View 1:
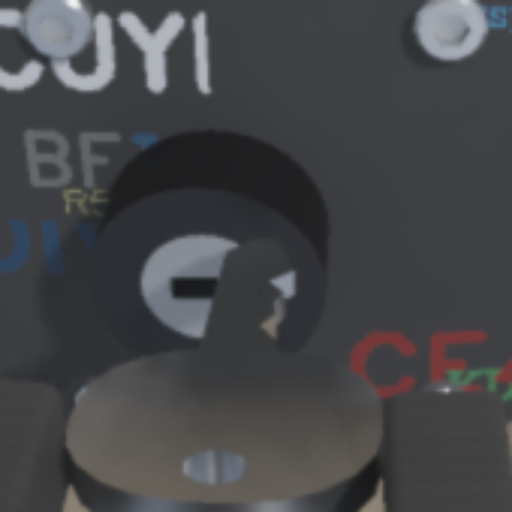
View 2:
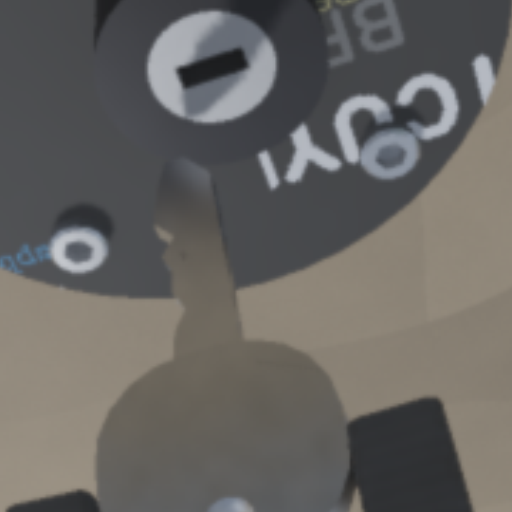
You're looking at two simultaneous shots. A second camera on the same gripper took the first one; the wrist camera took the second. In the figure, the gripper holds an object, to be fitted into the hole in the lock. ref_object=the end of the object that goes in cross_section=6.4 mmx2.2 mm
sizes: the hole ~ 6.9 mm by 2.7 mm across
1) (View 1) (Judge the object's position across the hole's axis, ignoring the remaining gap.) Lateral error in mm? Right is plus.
4.8 mm
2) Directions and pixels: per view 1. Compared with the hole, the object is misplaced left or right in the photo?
Right
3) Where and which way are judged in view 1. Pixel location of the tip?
(265, 250)
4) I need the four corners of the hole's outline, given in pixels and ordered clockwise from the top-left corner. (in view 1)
(169, 276), (241, 278), (242, 300), (171, 298)
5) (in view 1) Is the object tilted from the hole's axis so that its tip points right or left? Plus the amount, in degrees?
Right, 2°
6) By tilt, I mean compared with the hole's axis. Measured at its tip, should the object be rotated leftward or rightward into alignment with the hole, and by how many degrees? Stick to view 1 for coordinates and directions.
Leftward, 2°
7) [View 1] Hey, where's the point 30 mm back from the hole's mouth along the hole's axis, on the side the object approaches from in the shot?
(166, 509)
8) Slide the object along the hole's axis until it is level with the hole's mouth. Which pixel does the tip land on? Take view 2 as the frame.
(176, 145)
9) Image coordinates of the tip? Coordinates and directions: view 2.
(177, 166)
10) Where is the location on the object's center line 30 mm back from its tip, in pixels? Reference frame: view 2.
(218, 428)
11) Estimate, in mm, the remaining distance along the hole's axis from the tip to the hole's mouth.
3.8 mm
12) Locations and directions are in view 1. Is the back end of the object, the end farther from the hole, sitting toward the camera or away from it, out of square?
Toward the camera
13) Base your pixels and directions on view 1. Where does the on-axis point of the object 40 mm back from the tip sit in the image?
(215, 492)
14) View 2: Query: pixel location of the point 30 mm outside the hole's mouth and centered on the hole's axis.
(238, 268)
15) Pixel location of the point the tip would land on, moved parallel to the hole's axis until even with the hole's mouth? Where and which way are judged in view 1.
(267, 227)
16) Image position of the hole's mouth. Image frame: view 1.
(206, 288)
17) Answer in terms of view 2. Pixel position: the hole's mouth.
(212, 68)
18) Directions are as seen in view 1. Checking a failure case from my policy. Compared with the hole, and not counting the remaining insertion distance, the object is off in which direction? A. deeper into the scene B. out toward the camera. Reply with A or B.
B
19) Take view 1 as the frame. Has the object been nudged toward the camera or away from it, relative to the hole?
Toward it
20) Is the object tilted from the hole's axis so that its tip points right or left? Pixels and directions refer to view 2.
Left
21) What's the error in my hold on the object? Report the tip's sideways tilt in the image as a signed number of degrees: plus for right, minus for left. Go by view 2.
-3°
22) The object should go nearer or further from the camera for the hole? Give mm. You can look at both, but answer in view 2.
Nearer, 8.5 mm.
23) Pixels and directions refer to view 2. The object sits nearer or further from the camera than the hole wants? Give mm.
Further, 8.5 mm.
